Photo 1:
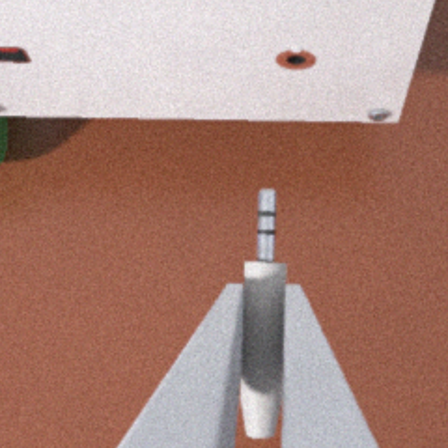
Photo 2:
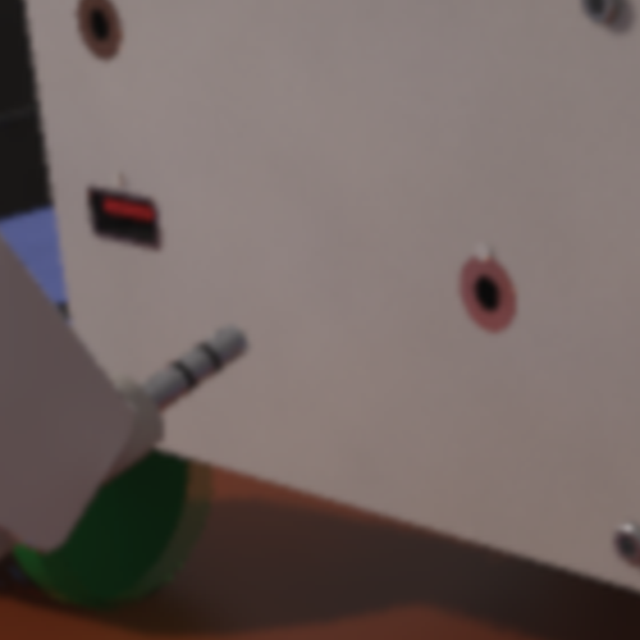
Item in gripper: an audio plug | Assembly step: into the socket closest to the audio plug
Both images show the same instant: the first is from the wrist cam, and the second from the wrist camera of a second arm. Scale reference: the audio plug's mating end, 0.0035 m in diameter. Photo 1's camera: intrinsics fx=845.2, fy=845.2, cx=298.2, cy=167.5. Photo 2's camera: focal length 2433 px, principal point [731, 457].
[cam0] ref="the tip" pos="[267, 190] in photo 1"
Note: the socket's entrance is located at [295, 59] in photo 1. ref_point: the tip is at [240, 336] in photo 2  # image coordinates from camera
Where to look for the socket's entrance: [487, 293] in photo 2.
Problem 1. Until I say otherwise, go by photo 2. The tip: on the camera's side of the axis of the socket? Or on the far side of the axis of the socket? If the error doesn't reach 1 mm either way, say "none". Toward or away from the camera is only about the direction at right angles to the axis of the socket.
far side
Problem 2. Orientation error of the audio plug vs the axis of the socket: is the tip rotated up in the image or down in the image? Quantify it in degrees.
14.4° up
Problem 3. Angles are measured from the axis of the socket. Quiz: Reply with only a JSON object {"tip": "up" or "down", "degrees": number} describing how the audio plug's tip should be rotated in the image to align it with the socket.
{"tip": "down", "degrees": 14.4}
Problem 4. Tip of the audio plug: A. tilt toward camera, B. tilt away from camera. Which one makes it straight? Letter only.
B
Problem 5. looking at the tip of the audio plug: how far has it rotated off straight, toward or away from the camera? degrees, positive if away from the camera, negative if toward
-6.5°
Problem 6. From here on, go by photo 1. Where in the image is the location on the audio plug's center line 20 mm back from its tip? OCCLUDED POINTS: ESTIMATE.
[264, 294]
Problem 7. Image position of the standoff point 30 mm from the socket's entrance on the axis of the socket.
[294, 194]
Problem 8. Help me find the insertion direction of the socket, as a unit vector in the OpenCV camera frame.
[0.01, -0.93, 0.37]
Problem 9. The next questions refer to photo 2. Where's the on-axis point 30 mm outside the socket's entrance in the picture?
[277, 366]
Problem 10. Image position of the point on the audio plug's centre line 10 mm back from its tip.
[166, 387]
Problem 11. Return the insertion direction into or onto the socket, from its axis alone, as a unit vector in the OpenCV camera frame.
[0.63, -0.29, 0.72]
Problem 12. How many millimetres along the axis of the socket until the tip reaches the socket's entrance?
30 mm
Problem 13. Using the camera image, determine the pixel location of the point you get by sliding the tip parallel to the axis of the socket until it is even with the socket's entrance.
[452, 266]
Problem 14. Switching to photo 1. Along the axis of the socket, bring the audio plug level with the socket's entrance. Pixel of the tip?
[271, 53]
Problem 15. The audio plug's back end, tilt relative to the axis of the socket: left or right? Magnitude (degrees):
0.5° left
